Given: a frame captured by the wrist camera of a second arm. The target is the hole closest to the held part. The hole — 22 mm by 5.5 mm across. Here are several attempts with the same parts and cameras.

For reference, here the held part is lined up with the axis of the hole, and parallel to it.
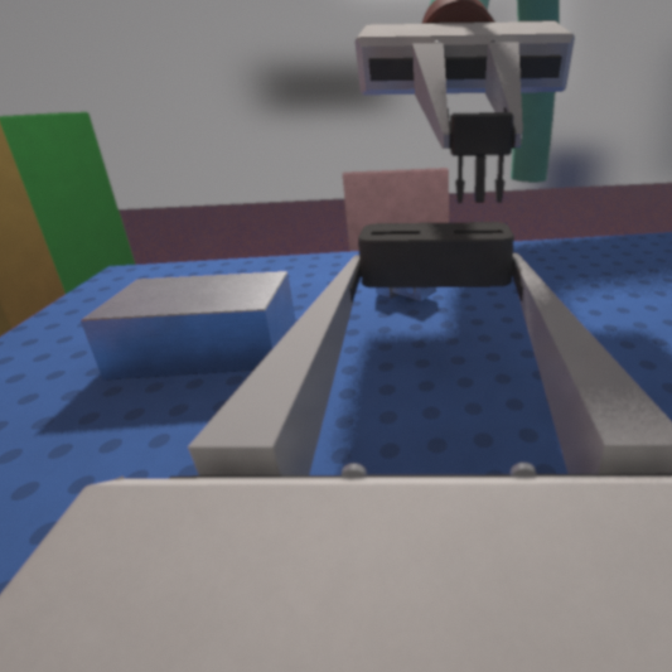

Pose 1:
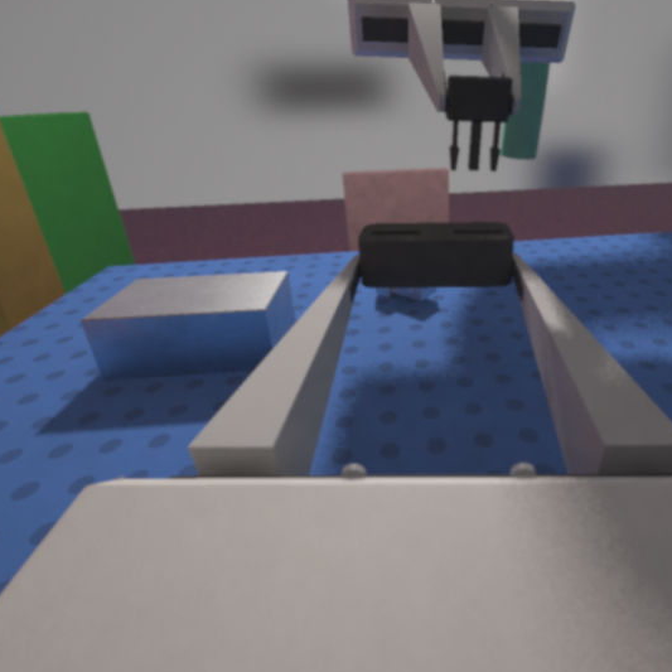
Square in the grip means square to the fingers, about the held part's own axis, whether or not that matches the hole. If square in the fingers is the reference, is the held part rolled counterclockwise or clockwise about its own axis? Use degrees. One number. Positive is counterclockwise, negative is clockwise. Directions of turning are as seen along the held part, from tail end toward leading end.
0
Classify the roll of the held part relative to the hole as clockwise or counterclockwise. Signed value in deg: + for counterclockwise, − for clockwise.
+1
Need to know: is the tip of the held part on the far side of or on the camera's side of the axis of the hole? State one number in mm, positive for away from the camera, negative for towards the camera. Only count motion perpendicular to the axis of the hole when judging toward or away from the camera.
+0.8
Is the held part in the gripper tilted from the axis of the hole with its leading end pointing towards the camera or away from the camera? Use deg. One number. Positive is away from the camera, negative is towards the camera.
+3
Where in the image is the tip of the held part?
(473, 169)
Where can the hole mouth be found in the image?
(478, 231)
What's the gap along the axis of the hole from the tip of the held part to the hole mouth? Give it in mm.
27.0 mm

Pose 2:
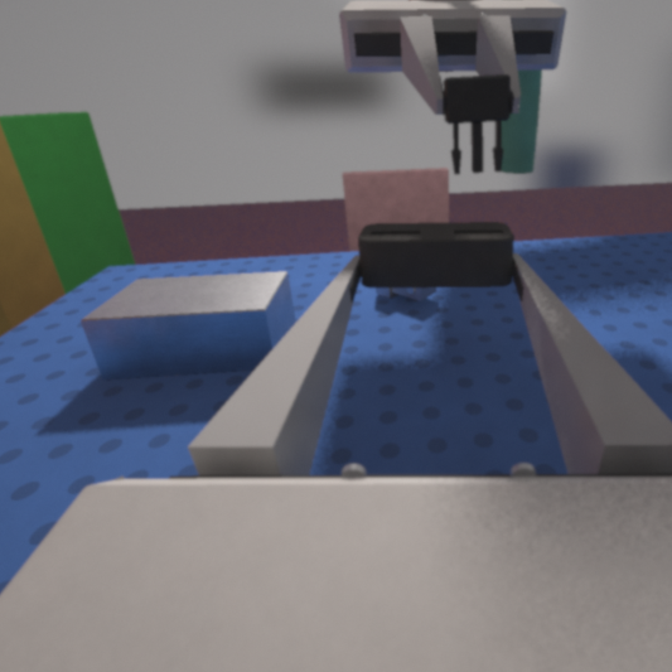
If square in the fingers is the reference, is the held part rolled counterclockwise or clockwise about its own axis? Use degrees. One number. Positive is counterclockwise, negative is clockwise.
0
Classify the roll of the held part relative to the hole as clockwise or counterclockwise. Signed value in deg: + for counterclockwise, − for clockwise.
+2
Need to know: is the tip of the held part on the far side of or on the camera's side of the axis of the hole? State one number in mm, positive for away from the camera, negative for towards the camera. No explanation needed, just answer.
-4.5
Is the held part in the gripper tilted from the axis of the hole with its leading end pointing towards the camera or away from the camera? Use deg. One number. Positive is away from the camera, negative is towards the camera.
+1
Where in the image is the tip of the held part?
(477, 172)
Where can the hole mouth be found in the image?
(478, 231)
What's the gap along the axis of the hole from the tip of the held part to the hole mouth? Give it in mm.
26.9 mm

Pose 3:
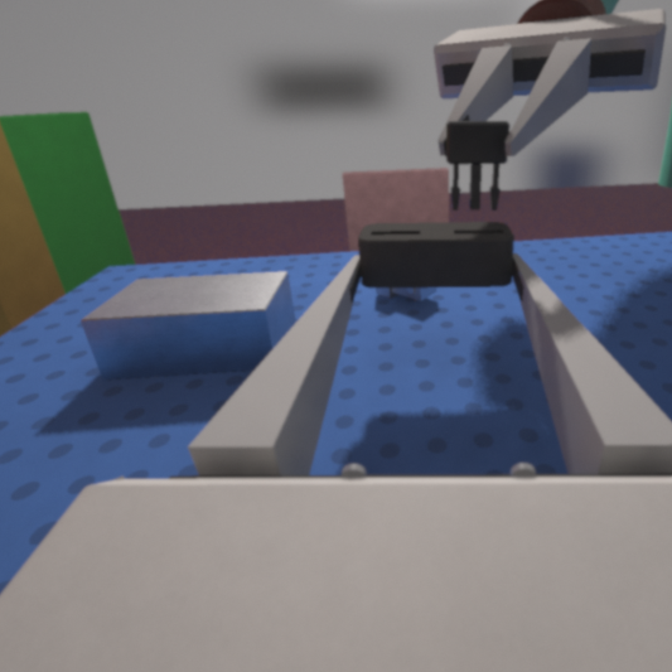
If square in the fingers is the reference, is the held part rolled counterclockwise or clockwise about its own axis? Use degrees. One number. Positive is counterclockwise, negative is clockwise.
+25
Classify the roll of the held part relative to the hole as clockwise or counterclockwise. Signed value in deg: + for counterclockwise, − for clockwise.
+2
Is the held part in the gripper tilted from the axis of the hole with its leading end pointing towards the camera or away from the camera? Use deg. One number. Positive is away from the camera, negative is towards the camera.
+1
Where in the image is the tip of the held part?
(474, 209)
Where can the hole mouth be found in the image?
(478, 231)
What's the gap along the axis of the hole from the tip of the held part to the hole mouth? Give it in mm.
10.4 mm

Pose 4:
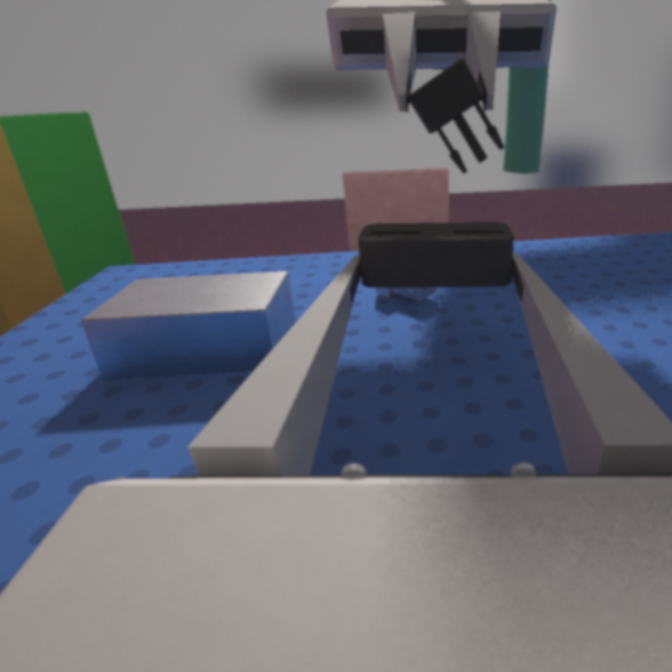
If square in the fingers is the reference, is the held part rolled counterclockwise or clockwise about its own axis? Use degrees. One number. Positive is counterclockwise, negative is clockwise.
0
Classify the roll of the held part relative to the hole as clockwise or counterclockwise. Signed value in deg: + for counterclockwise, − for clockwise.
0
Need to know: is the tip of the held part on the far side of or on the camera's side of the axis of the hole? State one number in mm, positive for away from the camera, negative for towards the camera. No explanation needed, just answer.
-7.8
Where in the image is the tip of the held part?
(483, 160)
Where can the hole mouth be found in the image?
(478, 231)
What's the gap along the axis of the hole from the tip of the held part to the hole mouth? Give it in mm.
32.2 mm

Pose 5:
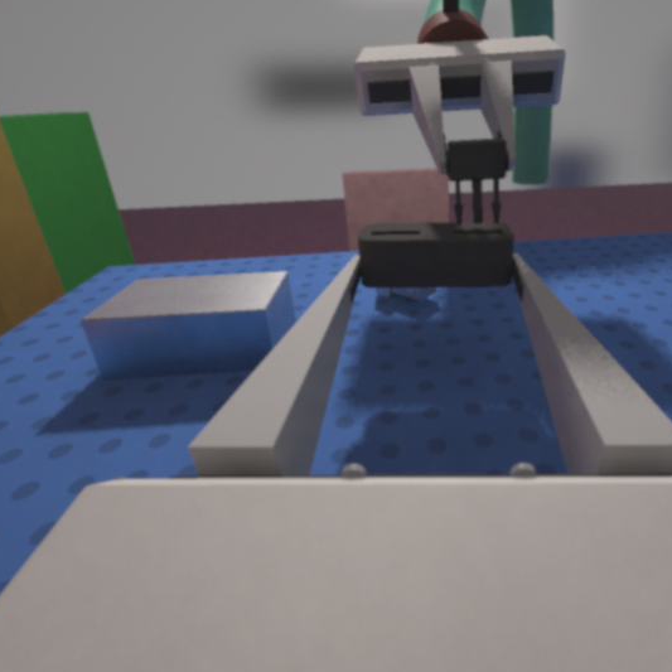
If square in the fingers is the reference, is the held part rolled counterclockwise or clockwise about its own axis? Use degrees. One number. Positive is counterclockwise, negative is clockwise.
0
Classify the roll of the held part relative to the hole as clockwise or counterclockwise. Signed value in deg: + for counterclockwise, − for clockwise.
0
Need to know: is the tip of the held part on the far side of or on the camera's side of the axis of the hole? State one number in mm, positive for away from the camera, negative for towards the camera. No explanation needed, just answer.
+6.0
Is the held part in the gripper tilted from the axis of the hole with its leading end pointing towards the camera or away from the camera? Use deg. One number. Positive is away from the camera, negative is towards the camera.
0
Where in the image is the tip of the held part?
(477, 222)
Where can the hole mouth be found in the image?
(478, 231)
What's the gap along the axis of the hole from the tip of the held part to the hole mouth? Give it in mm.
2.5 mm

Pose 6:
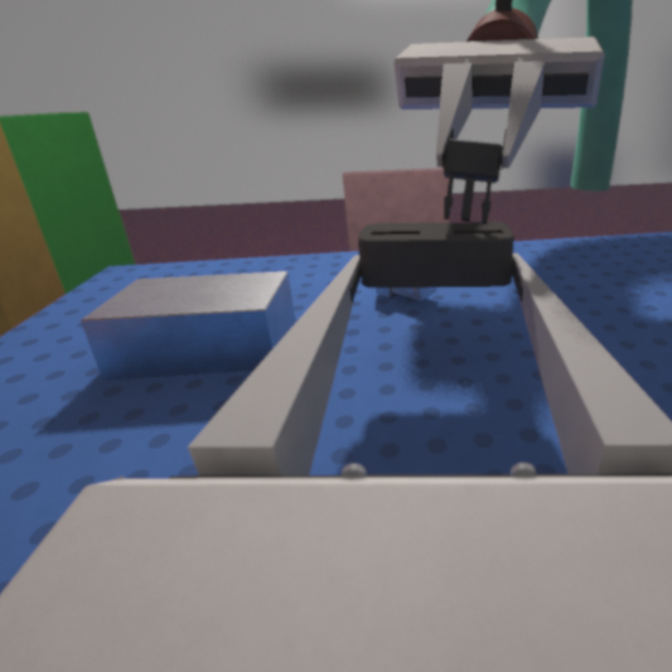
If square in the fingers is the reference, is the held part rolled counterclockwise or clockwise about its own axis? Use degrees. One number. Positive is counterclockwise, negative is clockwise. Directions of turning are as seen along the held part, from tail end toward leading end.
+6
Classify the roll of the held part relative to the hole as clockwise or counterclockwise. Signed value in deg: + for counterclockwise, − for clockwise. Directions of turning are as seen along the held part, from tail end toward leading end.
-5
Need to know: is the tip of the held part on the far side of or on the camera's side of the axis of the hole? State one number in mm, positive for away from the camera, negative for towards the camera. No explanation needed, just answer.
-0.7
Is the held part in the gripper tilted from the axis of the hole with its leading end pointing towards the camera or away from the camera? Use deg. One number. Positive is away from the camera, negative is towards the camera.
-33
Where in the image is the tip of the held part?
(465, 220)
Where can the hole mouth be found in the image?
(478, 231)
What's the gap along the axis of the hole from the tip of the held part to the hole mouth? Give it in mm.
5.4 mm

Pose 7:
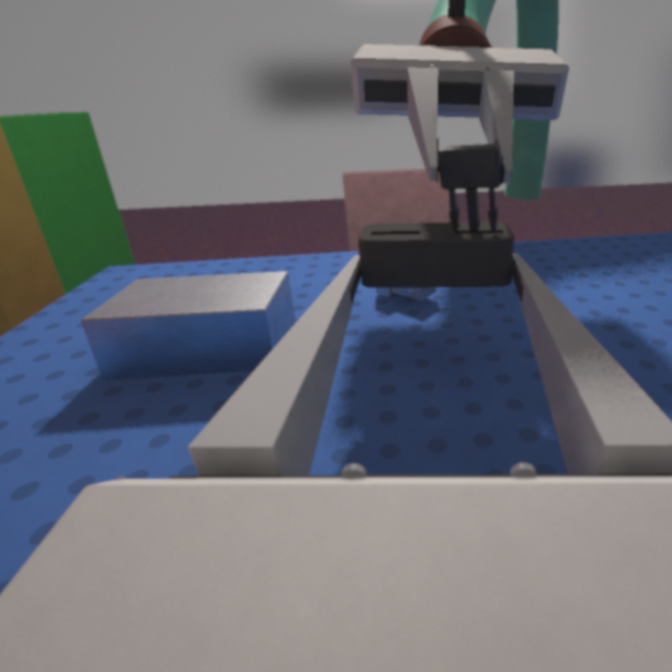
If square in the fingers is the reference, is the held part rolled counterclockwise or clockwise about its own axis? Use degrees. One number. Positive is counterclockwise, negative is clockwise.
-15
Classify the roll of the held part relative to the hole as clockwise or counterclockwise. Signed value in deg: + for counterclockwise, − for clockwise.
-16
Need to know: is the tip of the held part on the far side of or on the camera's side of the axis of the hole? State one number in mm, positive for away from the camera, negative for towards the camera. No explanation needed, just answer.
-1.3
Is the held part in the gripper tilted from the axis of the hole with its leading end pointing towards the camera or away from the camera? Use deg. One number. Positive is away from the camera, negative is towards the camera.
+10
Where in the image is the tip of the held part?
(474, 228)
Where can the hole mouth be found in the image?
(478, 231)
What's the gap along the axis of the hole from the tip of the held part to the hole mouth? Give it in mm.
1.8 mm
